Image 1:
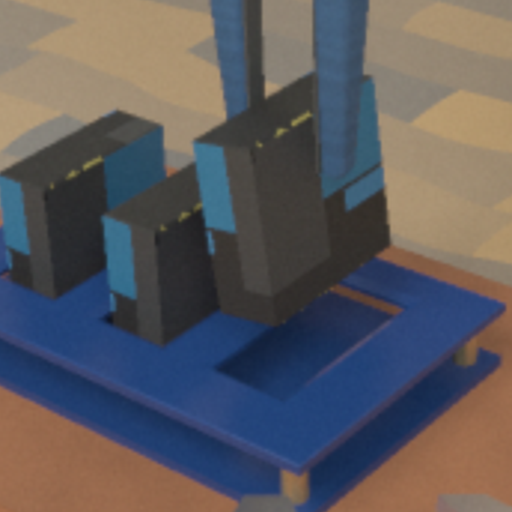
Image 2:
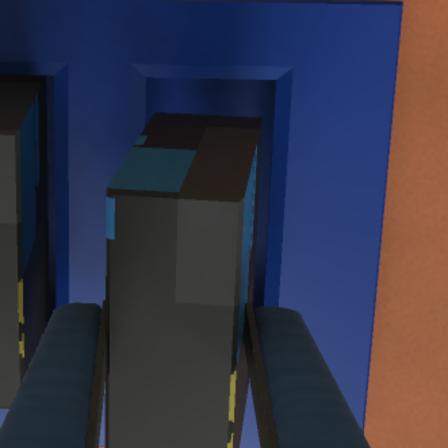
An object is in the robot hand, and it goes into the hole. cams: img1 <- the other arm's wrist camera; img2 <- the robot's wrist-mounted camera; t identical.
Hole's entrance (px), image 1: (311, 331)
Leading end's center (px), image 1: (308, 280)
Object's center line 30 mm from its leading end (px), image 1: (288, 134)
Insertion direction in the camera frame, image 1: [0.06, 0.81, 0.59]
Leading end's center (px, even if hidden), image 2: (204, 250)
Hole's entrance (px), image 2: (206, 223)
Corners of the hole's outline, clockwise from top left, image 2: (145, 78), (277, 81), (261, 356), (140, 353)
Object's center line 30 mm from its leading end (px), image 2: (176, 342)
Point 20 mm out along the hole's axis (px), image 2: (212, 273)
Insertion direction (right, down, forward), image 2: [0.01, -0.34, 0.94]
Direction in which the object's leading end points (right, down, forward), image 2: [0.15, -0.34, 0.93]
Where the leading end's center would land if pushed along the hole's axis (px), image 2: (201, 223)
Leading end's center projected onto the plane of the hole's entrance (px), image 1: (308, 330)
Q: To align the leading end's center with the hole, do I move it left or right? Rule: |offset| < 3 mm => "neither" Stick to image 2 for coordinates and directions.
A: neither
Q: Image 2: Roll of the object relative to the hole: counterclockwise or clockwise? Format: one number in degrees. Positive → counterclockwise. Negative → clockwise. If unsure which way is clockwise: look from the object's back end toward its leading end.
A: 0
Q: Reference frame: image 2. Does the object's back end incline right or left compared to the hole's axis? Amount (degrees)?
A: Left, 8 degrees
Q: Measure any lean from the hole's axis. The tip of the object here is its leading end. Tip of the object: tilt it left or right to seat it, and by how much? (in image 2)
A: Left by 8°
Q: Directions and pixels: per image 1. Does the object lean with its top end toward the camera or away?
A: away
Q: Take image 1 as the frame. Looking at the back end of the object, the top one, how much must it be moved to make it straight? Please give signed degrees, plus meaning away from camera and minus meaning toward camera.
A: -5°
